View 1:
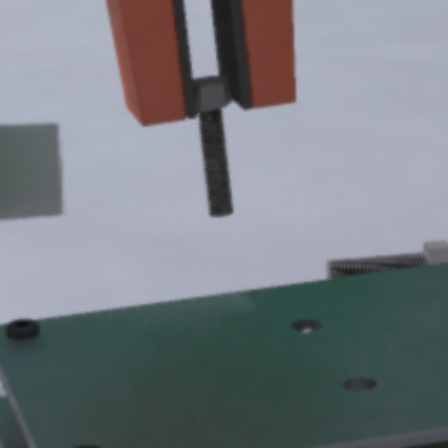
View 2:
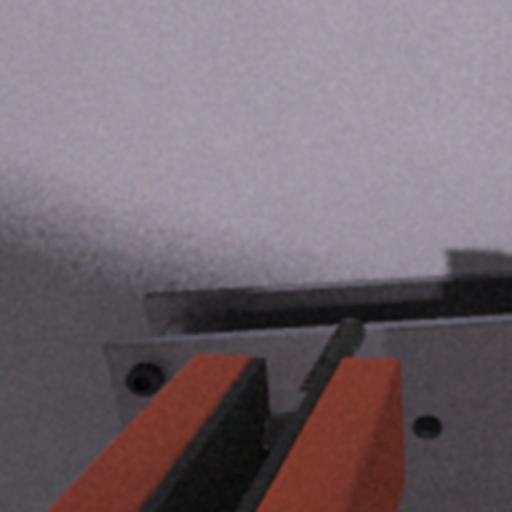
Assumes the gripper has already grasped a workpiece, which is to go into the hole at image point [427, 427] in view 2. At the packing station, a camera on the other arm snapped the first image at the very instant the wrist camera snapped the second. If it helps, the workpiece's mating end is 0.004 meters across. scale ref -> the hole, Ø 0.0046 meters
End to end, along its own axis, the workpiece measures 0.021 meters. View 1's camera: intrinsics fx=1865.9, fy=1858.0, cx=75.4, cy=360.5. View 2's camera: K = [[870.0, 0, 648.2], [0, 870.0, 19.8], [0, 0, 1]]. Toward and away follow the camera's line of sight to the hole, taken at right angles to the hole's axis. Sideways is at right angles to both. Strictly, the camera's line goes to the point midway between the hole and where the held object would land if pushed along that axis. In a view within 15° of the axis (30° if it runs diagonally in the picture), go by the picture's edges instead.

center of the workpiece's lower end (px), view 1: [221, 214]
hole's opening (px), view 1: [306, 325]
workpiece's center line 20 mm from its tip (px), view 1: [206, 86]
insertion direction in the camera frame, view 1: [0.07, 0.92, 0.38]
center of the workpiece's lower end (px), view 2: [352, 330]
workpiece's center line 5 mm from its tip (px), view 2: [339, 352]
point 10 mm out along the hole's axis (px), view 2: [414, 478]
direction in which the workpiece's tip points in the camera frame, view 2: [0.00, -0.22, 0.98]
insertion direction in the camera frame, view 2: [-0.05, -0.28, 0.96]
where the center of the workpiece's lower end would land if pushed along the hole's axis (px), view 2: [371, 287]
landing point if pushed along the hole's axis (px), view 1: [224, 275]
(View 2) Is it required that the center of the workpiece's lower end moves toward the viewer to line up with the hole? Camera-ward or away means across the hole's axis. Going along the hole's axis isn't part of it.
no
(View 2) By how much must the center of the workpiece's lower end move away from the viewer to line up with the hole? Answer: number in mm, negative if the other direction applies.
+21
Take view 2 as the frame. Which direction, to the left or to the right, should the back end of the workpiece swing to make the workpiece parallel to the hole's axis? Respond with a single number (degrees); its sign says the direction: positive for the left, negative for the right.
-4
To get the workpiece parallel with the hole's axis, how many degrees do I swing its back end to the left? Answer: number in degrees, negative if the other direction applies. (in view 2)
-4
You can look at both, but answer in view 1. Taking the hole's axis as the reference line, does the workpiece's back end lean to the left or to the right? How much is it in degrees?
left, 4°
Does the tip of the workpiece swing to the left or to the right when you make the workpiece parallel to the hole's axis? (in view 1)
left
